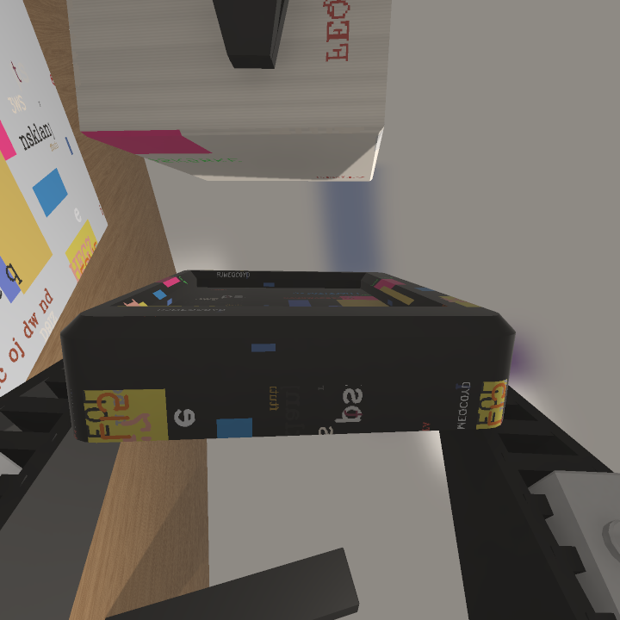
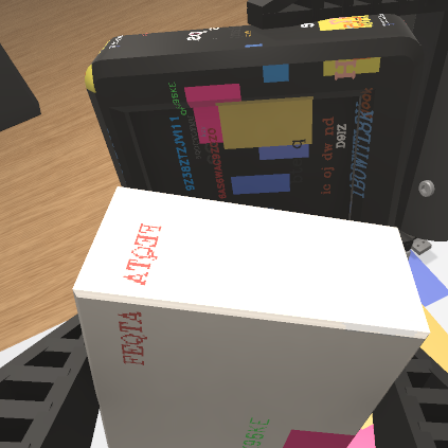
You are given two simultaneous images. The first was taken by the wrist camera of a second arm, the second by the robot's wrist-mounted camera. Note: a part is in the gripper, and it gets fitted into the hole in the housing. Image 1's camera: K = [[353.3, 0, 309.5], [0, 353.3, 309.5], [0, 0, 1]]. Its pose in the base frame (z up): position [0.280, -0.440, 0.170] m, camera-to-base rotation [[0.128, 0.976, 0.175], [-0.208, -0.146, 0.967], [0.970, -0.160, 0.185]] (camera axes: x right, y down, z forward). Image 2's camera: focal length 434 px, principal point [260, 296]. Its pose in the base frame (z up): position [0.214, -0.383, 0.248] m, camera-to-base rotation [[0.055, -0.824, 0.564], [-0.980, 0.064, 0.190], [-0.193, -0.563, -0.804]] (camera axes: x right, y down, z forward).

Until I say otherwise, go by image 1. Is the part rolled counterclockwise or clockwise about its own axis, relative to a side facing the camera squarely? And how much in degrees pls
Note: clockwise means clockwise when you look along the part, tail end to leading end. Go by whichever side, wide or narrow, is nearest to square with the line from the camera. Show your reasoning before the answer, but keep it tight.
Across its leading end, its midline runs from [164, 165] to [372, 164]
Square to the camera, that would run from [152, 159] to [368, 169]
So it's rolled about 15° clockwise
Answer: 15° clockwise
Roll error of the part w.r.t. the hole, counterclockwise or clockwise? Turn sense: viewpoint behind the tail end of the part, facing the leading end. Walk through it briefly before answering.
Across its leading end, its midline runs from [164, 165] to [372, 164]
Matched to the hole, that would run from [153, 159] to [369, 169]
So it's rolled about 14° clockwise
Answer: clockwise
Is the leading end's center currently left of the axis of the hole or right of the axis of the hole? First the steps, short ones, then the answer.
Leading end at [264, 164], hole at [283, 283]
Gap along the axis ≈ 24.4 mm
Pushed straight in, it lands at [265, 282]
Its miss has a component of 18.0 px left
Scale that way ≈ 4.58 px/mm
Offset = 18.0 / 4.58 = 3.9 mm
Answer: left
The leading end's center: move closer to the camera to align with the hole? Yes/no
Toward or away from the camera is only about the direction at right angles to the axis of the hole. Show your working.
Image 1: leading end at [264, 164], hole at [283, 283]
Image 2: leading end at [243, 299], hole at [251, 209]
Let g be the gap along the axis, d the offset away from image 1's camera, and s the offset to the right in image 1
s ≈ -3.9 mm
In image 1 it looks 24.3 mm out along the axis: 0.99 g + 0.13 d = 24.3
In image 2 it looks -0.5 mm across the axis (right is positive): -0.99 d - 0.14 s = -0.5
Solving: g = 24.4 mm, d = 1.1 mm
Answer: yes
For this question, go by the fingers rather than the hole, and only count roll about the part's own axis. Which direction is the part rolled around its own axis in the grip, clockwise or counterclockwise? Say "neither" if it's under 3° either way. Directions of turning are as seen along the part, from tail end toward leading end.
clockwise
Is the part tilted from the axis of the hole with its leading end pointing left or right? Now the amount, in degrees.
0°
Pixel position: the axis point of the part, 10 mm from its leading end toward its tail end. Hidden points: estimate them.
[264, 111]
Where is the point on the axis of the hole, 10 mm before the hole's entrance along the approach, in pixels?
[283, 236]
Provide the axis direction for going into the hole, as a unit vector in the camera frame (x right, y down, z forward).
[-0.02, 0.98, 0.21]
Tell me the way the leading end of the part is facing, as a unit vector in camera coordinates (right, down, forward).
[-0.02, 0.98, 0.21]
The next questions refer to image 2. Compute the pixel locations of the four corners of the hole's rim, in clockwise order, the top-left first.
[121, 117], [363, 100], [346, 277], [174, 284]
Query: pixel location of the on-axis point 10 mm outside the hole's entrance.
[249, 237]
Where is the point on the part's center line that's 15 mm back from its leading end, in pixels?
[239, 362]
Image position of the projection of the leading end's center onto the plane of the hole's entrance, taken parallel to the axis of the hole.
[248, 223]
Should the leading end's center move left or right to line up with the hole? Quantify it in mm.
0.4 mm right
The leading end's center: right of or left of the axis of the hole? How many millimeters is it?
0.4 mm left
